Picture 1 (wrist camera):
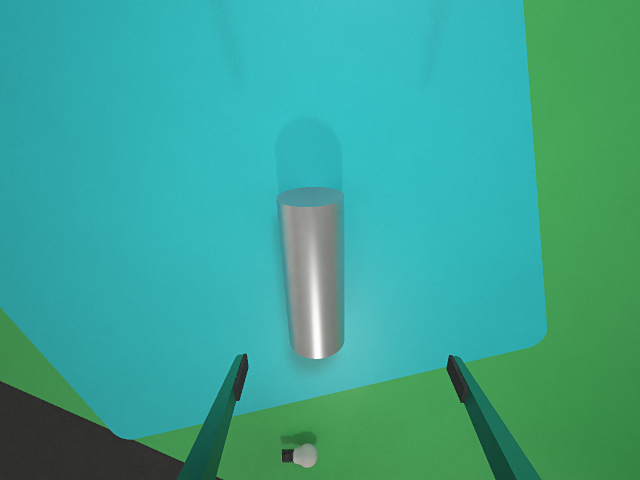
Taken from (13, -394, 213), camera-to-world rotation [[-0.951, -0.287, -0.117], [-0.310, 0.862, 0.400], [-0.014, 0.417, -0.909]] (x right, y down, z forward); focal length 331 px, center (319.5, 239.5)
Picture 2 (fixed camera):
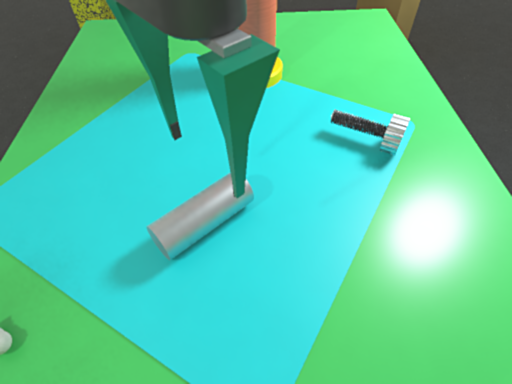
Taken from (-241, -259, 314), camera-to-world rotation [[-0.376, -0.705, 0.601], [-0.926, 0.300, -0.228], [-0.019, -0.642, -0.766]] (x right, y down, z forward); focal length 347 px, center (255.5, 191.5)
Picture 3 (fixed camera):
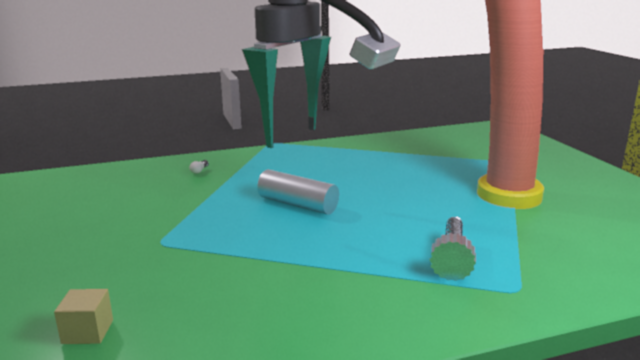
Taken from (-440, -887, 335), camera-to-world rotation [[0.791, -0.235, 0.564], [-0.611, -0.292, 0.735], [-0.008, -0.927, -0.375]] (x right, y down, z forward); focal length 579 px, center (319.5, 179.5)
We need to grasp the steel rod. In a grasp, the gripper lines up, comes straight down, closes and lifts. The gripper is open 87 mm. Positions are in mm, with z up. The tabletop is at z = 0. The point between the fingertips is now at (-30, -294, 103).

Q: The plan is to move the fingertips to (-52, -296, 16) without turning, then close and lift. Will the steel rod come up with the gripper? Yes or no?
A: No
